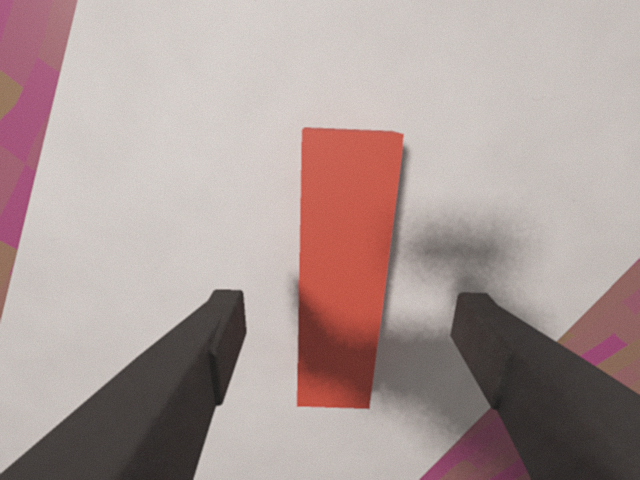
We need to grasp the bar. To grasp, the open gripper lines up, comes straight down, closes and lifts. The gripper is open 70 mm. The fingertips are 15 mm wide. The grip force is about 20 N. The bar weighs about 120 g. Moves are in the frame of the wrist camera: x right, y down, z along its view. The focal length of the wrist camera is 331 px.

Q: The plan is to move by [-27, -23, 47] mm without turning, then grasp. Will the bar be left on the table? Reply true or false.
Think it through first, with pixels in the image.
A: Open fingertips: [211, 243] and [357, 245]
Their height above the table: 9 mm
Way in: a finger hits the bar at [364, 237].
Answer: true
